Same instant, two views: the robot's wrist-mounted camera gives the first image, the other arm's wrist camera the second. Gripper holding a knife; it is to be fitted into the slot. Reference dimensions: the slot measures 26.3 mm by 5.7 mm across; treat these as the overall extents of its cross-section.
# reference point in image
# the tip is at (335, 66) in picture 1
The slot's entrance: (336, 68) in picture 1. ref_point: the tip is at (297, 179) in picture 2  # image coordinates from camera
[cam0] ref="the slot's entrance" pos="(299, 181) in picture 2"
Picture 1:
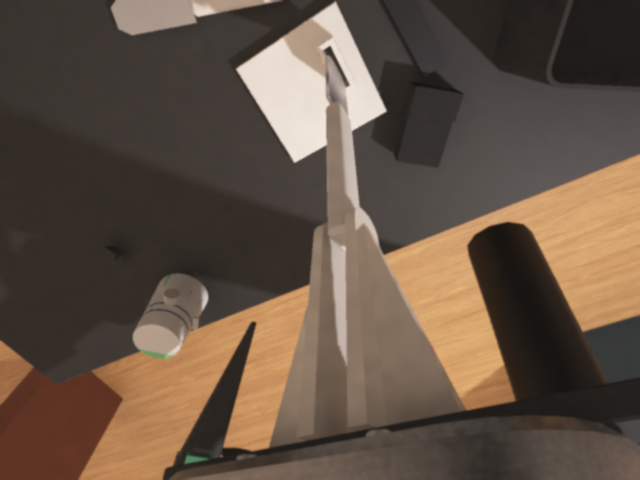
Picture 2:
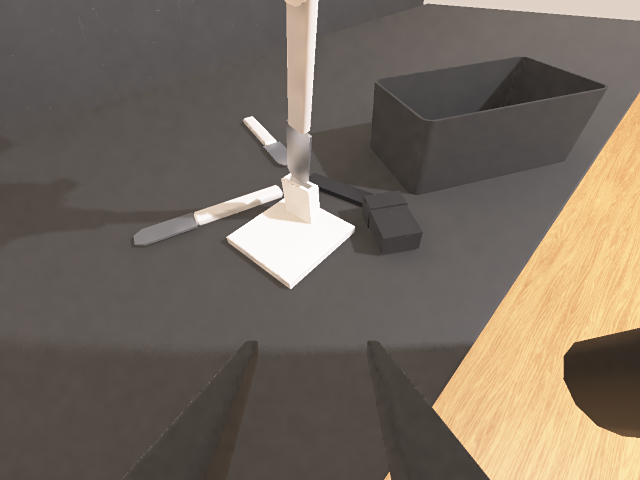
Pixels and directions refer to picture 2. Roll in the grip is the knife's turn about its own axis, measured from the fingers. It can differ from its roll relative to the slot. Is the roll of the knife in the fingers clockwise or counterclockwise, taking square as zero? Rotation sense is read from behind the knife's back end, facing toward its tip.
Clockwise

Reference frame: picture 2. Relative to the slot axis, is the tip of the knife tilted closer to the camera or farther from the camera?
Farther

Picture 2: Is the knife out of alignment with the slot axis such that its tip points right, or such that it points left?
Left

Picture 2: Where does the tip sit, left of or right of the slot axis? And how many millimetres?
1.0 mm left

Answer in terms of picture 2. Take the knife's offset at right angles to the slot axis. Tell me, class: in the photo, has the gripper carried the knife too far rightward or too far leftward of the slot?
It has carried it too far leftward.
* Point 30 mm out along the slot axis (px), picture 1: (337, 74)
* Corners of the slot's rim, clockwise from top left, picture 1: (322, 50), (330, 45), (350, 85), (342, 90)
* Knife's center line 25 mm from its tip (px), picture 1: (336, 86)
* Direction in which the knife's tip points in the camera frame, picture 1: [0.00, -0.75, 0.66]
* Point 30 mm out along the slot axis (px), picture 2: (295, 150)
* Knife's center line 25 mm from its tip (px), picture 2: (298, 159)
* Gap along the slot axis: 2.0 mm
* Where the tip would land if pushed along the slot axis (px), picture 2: (298, 181)
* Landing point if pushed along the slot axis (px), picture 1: (335, 66)

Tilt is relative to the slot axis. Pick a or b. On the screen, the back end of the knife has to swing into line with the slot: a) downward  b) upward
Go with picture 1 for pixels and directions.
b
